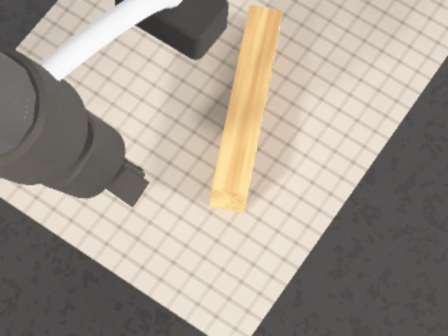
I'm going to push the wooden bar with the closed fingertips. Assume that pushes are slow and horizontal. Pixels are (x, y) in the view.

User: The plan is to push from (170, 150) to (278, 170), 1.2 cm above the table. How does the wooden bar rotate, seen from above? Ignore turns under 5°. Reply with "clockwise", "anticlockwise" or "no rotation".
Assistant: anticlockwise
